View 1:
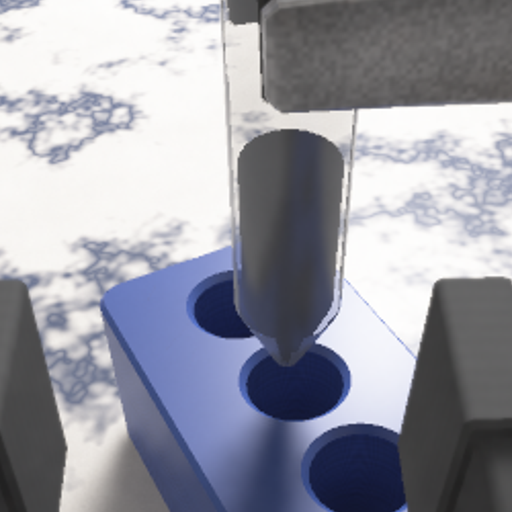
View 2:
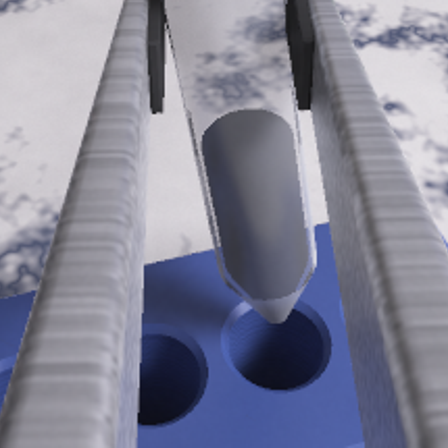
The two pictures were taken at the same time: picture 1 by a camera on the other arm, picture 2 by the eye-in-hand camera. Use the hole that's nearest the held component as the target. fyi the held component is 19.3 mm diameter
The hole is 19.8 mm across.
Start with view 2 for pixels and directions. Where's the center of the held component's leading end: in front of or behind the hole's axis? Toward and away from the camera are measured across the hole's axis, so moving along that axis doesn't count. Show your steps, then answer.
View 2: bottom at (276, 313), hole at (275, 340)
View 1: bottom at (286, 356), hole at (294, 379)
Let g be the gap along the axis, d the offset away from view 2's camera, and s the offset to the right in view 2
s ≈ -0.2 mm
In view 2 it looks 5.1 mm out along the axis: 0.57 g + 0.82 d = 5.1
In view 1 it looks 4.4 mm out along the axis: 0.69 g - 0.08 d + 0.72 s = 4.4
Solving: g = 6.8 mm, d = 1.5 mm
So: behind

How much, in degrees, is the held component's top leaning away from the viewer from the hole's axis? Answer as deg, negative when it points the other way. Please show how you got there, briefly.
If it were straight, the held component would be seen about 36° from end-on
It's seen about 36° from end-on
Its top leans 36 - 36 = 0°
So: 0

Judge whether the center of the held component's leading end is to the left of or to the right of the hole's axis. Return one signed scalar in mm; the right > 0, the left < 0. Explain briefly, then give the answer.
Bottom at (276, 313), hole at (275, 340)
Gap along the axis ≈ 6.8 mm
Pushed straight in, it lands at (275, 334)
Its miss has a component of 1.0 px to the left
Scale that way ≈ 4.89 px/mm
Offset = 1.0 / 4.89 = 0.2 mm
So: -0.2

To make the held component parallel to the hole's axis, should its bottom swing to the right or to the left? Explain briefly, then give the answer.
Bottom at (276, 313)
50 mm back along its center line: (246, 134)
If it were straight, that would be at (283, 131)
The difference has a component of 37.3 px to the left
At about 5.78 px/mm, that's 37.3 / 5.78 = 6.5 mm
Its top leans asin(6.5 / 50) = 7° that way, so its bottom points to the right
So: left
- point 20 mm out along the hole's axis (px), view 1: (293, 305)
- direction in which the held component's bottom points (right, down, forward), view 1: [0.00, 0.58, 0.81]
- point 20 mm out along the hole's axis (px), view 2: (278, 277)
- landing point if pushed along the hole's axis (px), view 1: (287, 380)
